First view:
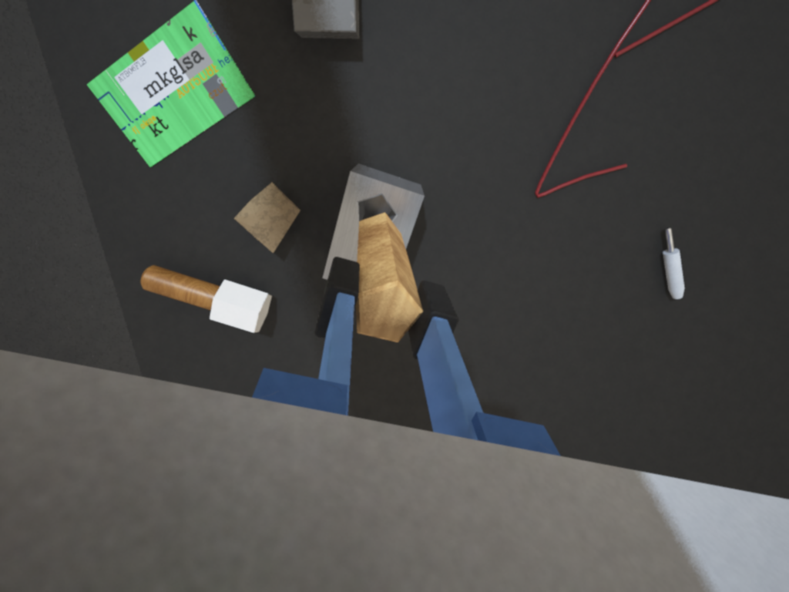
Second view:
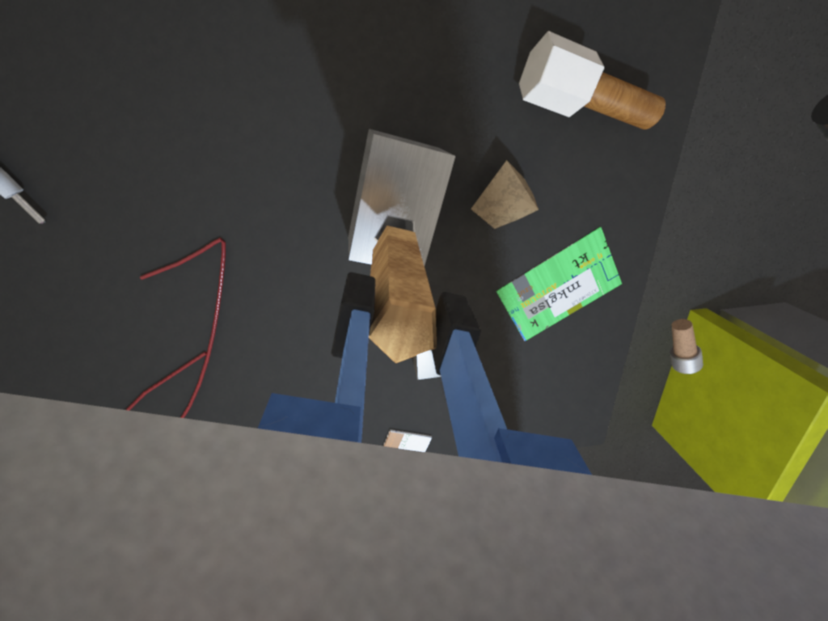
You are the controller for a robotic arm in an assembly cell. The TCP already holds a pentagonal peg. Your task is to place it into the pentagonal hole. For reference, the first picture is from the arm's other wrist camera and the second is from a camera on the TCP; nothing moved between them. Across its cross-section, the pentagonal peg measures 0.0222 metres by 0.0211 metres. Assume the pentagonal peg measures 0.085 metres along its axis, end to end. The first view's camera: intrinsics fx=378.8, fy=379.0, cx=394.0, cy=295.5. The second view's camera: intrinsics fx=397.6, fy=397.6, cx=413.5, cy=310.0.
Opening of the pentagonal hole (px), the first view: (375, 215)
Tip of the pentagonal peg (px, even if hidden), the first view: (378, 233)
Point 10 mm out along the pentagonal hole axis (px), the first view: (374, 219)
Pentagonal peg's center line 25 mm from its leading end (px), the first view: (379, 249)
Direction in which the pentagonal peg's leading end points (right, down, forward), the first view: [-0.07, -0.44, 0.89]
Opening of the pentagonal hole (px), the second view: (396, 235)
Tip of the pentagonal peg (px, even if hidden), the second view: (396, 246)
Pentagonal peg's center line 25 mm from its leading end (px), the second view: (398, 264)
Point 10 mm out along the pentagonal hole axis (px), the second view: (398, 241)
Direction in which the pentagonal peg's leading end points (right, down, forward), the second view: [-0.07, -0.44, 0.89]
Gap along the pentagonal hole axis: 28 mm
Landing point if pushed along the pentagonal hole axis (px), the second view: (390, 230)
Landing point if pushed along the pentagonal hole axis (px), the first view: (380, 220)

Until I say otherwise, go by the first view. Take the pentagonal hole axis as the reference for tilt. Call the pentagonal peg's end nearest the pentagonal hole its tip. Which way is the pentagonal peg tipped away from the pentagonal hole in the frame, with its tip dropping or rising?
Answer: rising

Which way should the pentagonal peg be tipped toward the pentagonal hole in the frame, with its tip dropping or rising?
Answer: dropping

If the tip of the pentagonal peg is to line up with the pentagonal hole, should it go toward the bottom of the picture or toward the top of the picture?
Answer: Up

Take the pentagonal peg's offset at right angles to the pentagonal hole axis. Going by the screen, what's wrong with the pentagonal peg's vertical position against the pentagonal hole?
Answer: It's low

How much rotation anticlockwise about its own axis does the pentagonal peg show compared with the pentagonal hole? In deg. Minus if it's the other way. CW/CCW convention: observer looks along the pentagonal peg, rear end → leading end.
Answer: 0

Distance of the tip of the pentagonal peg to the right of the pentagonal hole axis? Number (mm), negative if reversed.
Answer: 3

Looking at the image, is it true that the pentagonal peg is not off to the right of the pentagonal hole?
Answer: No

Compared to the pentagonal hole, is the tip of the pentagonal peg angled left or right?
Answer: Left.

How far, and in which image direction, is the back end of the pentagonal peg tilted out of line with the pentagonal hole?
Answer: 5° to the right

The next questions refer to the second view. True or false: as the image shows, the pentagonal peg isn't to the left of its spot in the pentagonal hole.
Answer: False
